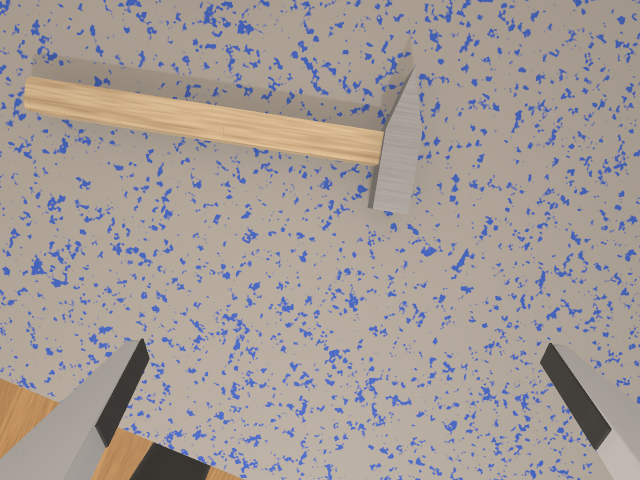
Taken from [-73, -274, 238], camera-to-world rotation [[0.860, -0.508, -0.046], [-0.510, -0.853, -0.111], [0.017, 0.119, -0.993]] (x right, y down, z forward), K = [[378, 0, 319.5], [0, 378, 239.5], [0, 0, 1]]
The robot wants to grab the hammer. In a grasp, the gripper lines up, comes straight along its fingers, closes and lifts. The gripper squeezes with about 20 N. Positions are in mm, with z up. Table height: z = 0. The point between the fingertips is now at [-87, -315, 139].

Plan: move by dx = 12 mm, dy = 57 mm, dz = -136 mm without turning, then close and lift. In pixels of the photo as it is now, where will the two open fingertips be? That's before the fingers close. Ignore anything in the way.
[208, 171] and [386, 175]

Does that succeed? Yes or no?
No
